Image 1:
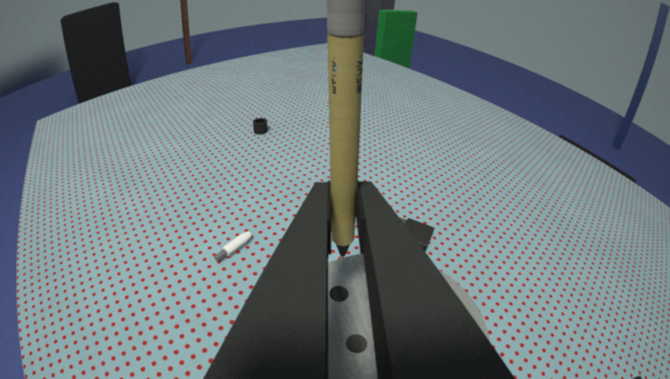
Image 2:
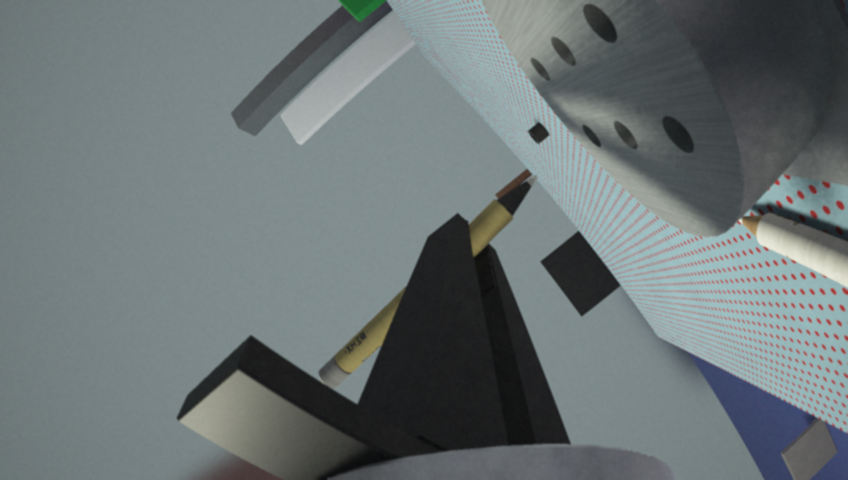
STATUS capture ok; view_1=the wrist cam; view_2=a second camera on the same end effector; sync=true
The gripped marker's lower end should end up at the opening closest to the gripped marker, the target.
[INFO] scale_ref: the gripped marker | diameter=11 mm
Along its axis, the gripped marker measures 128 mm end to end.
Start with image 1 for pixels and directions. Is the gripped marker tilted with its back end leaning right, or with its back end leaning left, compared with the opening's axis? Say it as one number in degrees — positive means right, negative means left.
-3
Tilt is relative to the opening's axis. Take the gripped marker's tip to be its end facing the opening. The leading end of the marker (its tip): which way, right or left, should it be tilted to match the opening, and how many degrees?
Left, 3°
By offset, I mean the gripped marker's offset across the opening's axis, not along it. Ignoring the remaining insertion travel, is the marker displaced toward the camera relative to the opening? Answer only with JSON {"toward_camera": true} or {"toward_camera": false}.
{"toward_camera": false}
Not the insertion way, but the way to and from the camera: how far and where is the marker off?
3 mm too far from the camera
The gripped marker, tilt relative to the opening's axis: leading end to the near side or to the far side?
far side
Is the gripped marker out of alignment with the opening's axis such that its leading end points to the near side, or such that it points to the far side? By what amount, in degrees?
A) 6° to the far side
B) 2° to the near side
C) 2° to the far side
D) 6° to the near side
A
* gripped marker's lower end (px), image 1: [342, 259]
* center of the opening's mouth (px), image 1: [338, 293]
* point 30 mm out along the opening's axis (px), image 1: [343, 261]
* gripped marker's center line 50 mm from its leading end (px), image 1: [343, 190]
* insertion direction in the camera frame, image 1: [-0.06, 0.79, 0.61]
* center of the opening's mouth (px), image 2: [591, 136]
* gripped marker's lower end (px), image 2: [536, 175]
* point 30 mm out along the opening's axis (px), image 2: [535, 181]
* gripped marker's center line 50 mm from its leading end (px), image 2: [449, 262]
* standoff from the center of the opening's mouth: 28 mm
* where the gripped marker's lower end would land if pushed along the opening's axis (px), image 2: [587, 134]
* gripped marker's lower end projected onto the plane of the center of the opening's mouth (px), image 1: [339, 288]
